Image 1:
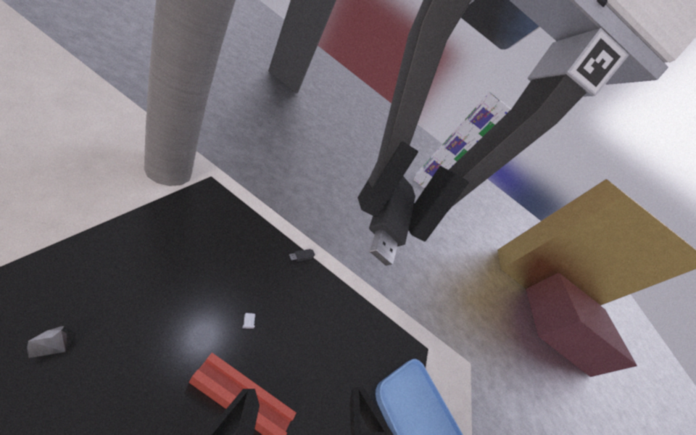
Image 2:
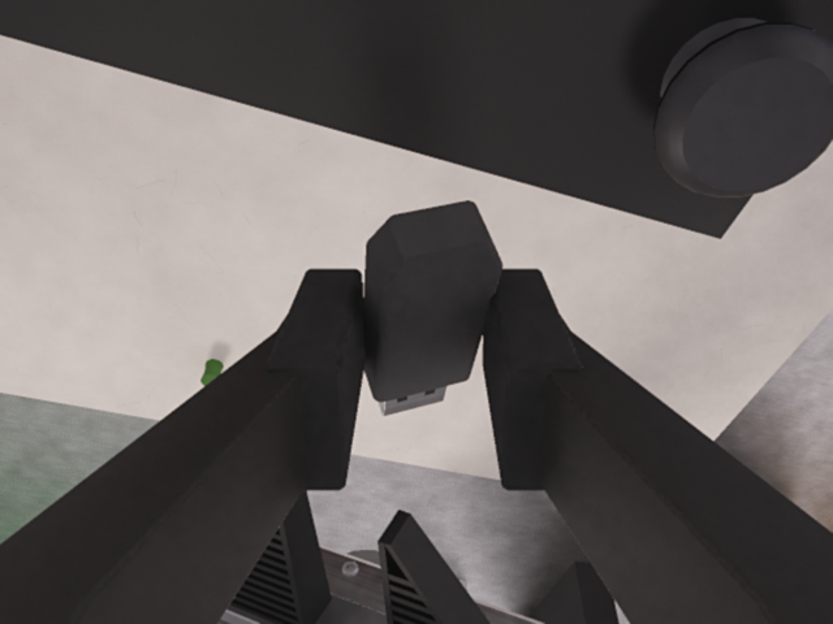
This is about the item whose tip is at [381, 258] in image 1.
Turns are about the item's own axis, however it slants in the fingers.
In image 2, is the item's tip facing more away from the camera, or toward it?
Away
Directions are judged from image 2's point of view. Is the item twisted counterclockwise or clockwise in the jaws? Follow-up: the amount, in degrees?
Counterclockwise, 18°
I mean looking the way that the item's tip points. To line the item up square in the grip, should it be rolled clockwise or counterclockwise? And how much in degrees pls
Clockwise, 18°
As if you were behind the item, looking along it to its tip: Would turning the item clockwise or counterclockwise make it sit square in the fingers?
Clockwise
